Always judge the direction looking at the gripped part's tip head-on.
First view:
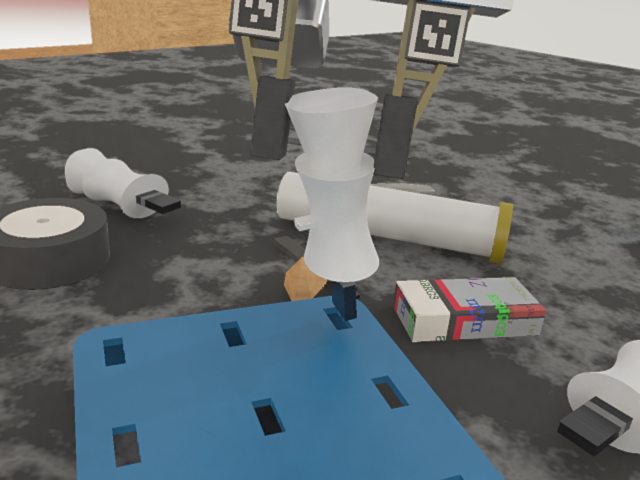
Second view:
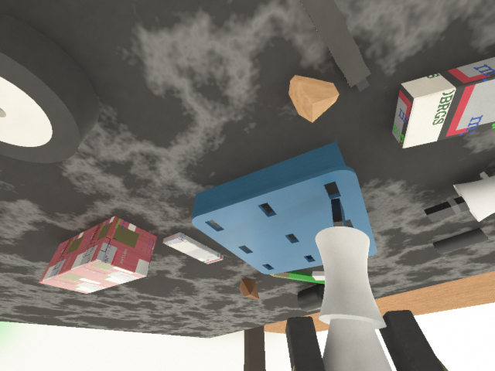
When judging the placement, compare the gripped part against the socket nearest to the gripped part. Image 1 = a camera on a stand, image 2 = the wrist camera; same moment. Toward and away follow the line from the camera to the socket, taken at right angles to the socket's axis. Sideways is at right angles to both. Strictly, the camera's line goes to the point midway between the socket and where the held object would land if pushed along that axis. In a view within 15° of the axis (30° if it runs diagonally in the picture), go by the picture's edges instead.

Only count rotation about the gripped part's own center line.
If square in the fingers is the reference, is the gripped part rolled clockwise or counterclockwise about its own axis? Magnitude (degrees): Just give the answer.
26 degrees clockwise
